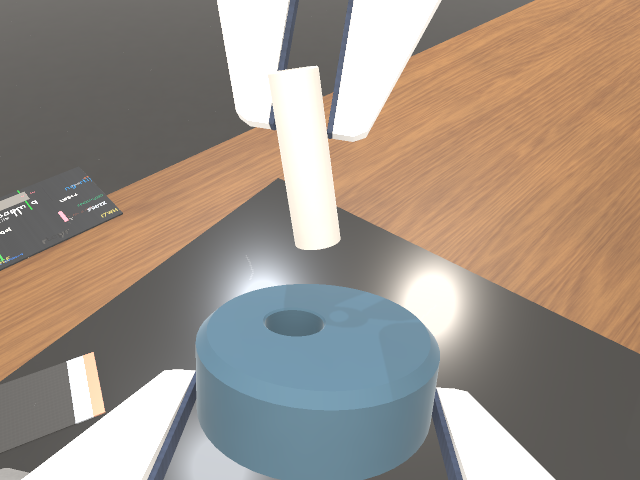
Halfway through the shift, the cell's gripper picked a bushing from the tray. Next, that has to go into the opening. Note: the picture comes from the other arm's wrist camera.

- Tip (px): (317, 241)
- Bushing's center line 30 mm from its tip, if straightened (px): (327, 79)
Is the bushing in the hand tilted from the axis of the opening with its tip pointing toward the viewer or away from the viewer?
Away
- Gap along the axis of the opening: 16 mm
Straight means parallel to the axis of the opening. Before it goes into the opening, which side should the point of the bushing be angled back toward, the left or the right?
It should be angled back toward the left.
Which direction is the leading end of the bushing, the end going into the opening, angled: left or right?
right
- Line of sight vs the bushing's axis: 70°
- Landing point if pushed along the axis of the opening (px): (313, 315)
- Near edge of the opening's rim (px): (293, 335)
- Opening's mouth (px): (294, 321)
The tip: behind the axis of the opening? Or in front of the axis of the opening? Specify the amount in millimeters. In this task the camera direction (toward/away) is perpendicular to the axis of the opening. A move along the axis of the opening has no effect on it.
Behind, 3 mm
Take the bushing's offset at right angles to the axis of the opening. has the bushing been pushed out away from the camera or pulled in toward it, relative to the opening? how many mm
pushed out away from the camera, 3 mm
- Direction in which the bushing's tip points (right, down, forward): [0.13, 0.93, 0.35]
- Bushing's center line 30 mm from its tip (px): (294, 81)
